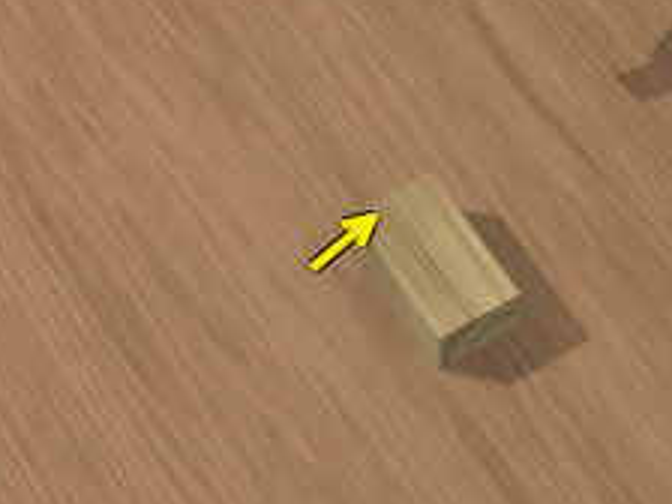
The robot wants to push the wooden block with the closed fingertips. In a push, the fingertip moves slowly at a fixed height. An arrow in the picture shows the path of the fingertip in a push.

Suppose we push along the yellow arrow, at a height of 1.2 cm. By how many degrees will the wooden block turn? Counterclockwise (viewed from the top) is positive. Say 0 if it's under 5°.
-28
